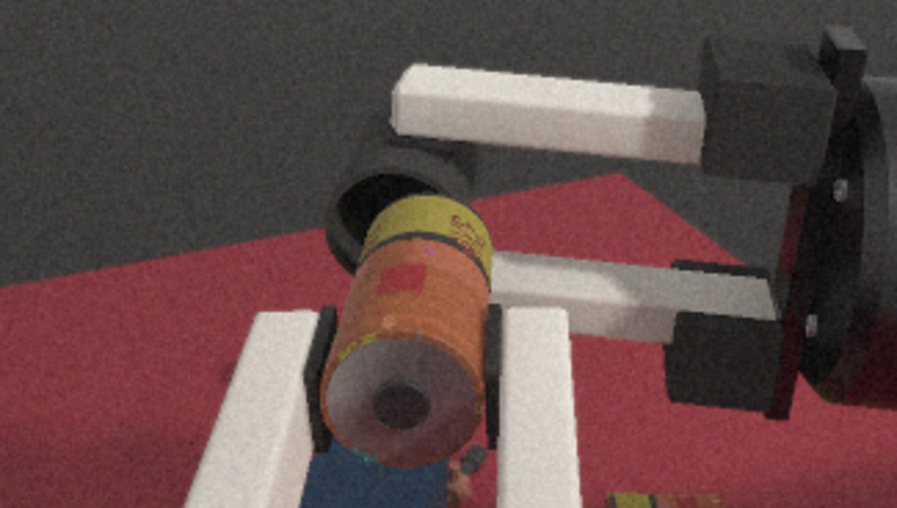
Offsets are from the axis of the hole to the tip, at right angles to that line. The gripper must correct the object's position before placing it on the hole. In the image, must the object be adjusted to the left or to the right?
To the left
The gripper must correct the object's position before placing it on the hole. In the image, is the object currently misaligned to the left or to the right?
To the right
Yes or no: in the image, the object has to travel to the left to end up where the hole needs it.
Yes
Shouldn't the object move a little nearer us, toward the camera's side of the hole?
No
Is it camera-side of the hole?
Yes.
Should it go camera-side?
No.
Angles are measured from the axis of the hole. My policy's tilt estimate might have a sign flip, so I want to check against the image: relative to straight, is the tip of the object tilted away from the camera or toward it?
The tip is tilted away from the camera.
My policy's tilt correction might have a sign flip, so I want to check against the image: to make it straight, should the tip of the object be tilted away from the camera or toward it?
The tip should be tilted toward the camera.
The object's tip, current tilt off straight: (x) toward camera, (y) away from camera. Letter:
y
